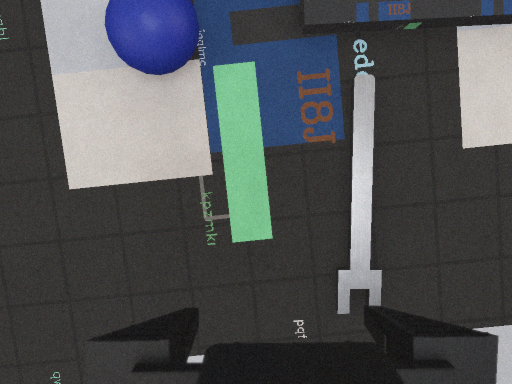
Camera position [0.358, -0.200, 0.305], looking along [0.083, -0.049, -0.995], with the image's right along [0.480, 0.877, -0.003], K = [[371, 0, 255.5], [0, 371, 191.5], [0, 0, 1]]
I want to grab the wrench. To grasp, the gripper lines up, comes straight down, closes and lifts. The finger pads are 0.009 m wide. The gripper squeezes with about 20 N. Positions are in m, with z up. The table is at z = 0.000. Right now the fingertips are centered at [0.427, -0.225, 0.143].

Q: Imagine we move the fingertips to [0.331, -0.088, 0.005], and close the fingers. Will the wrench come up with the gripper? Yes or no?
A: No

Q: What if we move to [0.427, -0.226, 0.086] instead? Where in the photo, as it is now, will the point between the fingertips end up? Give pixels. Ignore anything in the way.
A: [273, 276]

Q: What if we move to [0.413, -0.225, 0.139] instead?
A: [267, 287]
